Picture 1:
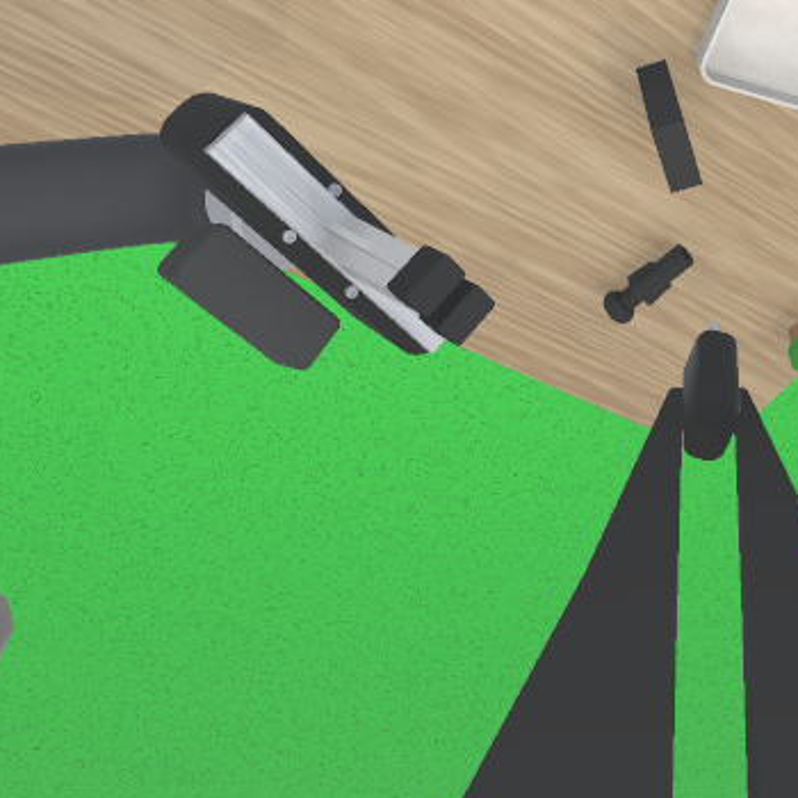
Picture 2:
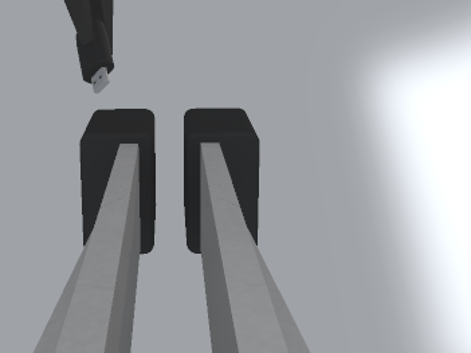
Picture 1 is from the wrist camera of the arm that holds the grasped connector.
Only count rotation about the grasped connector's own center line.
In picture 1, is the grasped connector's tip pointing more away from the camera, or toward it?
Away

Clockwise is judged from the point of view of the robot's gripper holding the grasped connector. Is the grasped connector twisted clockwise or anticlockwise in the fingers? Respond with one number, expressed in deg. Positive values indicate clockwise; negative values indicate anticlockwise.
19

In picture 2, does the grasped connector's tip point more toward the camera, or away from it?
Toward

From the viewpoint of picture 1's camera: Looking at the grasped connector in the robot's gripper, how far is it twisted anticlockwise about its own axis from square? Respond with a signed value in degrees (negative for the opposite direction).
-19
